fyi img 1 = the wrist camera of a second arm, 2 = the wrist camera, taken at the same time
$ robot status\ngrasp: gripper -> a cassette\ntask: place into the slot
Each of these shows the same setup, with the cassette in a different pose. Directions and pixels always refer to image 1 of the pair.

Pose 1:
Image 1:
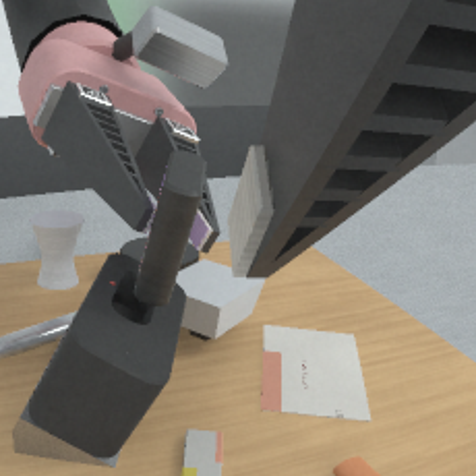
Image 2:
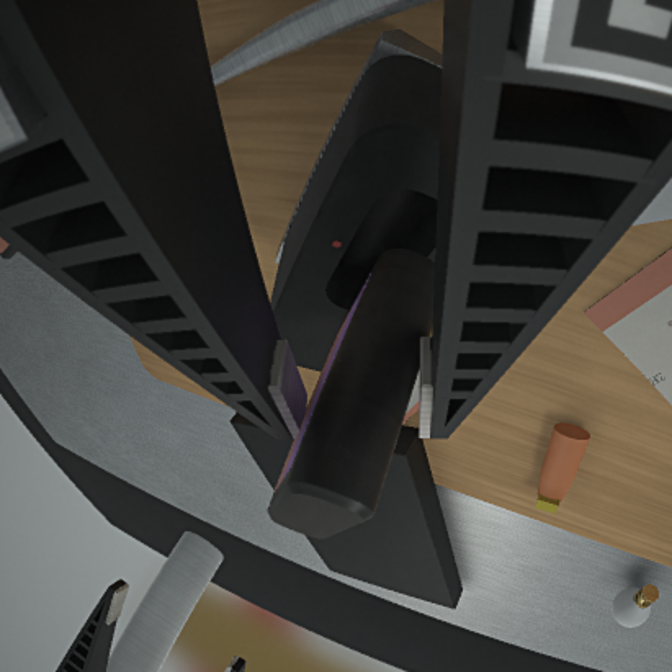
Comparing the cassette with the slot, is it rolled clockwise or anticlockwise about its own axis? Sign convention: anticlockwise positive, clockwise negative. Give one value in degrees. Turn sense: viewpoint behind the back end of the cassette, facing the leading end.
+4.1
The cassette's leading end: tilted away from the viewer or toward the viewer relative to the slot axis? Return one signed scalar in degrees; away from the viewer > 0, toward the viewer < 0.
+9.5
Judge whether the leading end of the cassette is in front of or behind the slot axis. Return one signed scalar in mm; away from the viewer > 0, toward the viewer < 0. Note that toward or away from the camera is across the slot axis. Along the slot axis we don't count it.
-1.4
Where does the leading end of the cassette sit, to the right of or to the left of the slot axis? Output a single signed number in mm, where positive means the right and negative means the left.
+3.2
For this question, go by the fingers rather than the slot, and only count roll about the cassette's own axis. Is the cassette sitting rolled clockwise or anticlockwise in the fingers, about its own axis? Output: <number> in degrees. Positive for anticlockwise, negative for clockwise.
-23.7
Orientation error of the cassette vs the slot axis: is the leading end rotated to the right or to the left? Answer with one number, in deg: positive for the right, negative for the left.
+12.4
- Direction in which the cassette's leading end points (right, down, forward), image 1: [-0.20, 0.79, 0.58]

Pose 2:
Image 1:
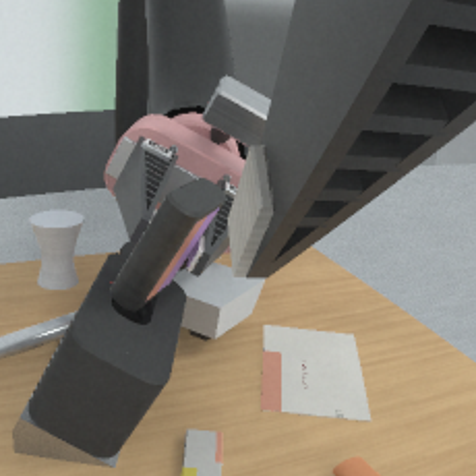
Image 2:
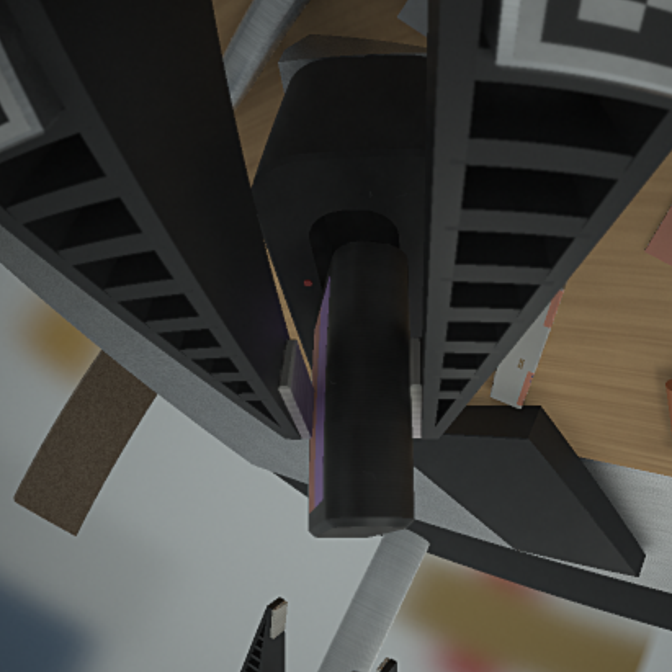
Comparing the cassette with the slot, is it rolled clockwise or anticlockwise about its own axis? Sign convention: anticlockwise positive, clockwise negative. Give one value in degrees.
-17.4
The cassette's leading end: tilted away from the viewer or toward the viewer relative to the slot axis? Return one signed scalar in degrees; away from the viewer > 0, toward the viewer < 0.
+7.0
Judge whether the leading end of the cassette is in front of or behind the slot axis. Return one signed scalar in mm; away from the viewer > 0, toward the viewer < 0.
+0.5
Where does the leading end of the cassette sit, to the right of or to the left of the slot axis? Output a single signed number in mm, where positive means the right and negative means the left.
-0.6
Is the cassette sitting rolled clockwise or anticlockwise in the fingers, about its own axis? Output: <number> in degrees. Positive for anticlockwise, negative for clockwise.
-17.6
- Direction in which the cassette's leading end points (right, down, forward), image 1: [-0.43, 0.70, 0.57]

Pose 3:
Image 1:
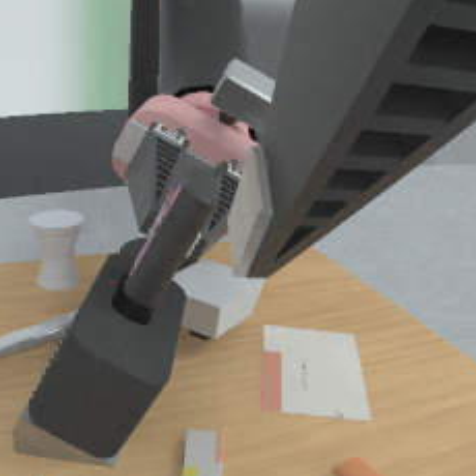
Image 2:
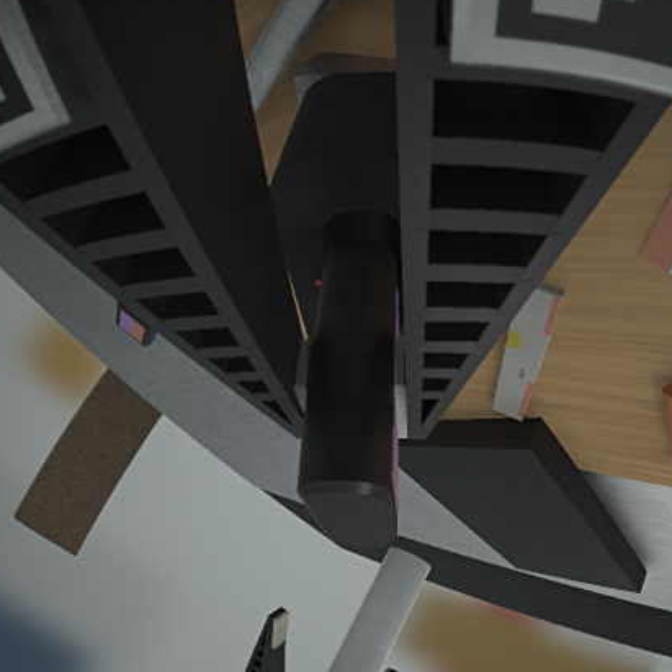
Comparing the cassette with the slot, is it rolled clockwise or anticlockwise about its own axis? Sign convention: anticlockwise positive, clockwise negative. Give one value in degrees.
0.0
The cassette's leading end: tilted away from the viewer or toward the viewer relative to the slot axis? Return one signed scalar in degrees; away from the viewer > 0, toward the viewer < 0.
0.0
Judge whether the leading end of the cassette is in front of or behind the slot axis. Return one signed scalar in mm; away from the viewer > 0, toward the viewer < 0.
0.0
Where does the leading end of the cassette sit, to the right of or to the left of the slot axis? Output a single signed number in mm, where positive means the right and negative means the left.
0.0
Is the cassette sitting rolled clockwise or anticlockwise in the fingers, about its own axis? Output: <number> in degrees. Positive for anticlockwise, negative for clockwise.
0.0
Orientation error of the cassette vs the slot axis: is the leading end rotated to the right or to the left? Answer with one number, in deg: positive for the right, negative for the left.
0.0
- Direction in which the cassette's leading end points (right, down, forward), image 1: [-0.44, 0.77, 0.46]

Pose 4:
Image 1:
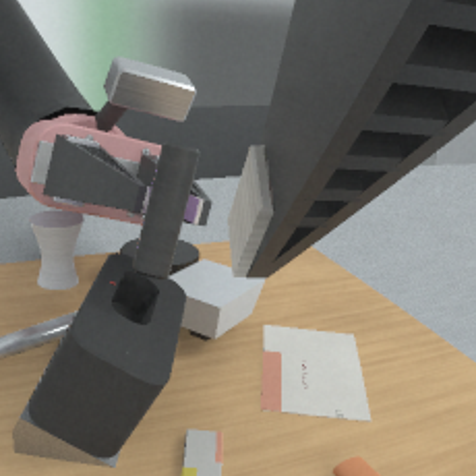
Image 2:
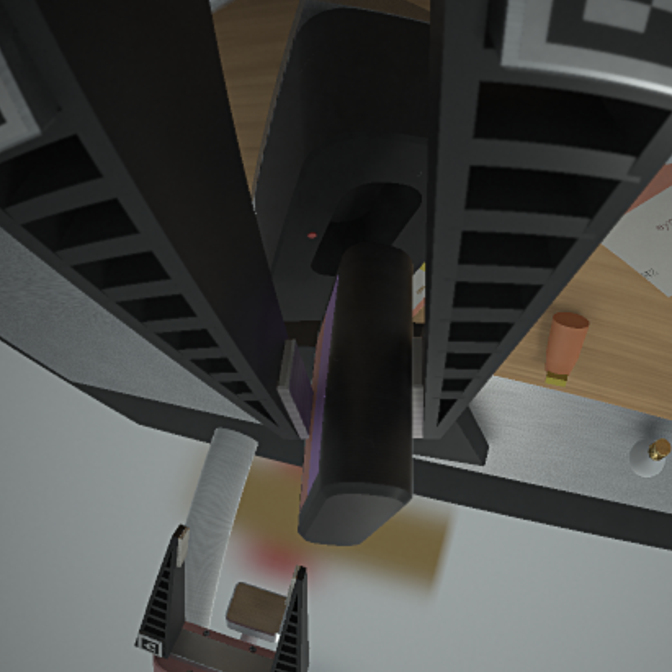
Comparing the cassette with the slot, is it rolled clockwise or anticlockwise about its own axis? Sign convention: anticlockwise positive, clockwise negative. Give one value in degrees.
+2.1
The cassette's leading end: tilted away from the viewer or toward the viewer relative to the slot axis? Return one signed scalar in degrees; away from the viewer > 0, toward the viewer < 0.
-13.0
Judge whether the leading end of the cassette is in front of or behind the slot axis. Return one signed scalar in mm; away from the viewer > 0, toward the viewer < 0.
-2.9
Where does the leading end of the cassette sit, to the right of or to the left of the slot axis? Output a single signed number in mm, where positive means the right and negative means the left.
-1.1
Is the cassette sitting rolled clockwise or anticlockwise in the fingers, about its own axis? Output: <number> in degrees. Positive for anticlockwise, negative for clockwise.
-19.6
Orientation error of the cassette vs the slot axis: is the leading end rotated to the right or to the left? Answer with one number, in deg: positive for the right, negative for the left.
+16.2
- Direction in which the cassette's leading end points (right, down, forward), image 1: [-0.23, 0.95, 0.23]

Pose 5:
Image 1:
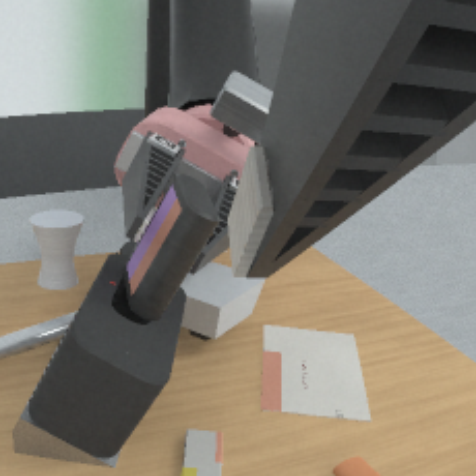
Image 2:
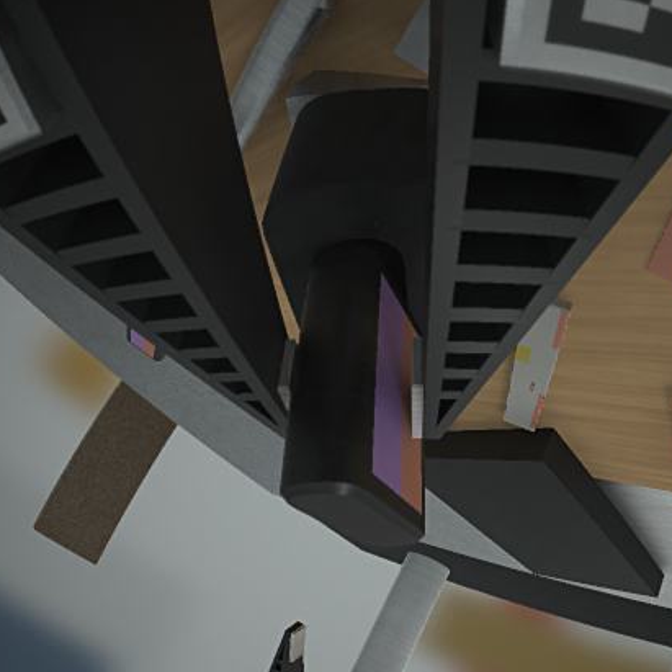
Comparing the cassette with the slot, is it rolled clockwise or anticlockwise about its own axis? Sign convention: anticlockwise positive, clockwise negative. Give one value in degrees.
+16.6
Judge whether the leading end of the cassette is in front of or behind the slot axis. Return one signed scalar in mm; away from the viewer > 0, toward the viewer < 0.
+2.7
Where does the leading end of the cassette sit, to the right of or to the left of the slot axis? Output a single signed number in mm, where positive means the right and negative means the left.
+0.9
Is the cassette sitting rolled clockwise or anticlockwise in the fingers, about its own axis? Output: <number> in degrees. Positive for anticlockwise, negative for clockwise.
+19.1
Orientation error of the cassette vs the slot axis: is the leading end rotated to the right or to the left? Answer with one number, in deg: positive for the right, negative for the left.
+0.5
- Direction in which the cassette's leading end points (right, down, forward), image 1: [-0.43, 0.77, 0.46]

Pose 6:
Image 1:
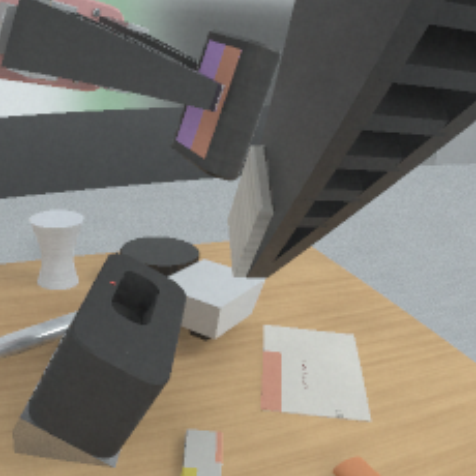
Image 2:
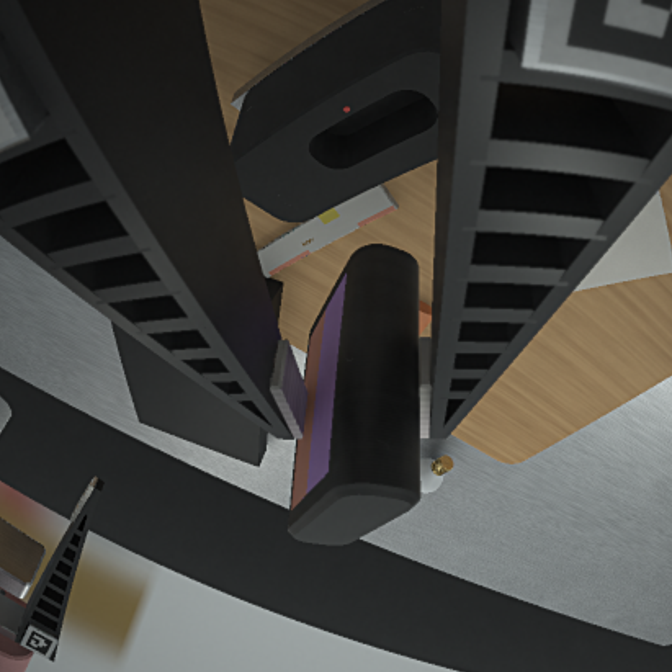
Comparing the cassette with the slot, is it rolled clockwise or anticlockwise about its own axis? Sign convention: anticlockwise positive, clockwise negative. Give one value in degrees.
+30.5
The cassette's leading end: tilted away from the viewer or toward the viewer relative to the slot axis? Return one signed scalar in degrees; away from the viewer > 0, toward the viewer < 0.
-3.9
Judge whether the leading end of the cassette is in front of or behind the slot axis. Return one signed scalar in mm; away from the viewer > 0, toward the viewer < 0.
+0.8
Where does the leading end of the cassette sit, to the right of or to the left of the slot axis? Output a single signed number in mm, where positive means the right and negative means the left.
-4.5
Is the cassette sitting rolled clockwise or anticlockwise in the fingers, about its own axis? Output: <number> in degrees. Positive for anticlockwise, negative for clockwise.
-27.3
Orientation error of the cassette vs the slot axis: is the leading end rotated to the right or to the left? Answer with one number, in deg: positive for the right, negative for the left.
+10.8
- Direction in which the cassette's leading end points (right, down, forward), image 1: [-0.29, 0.88, 0.39]
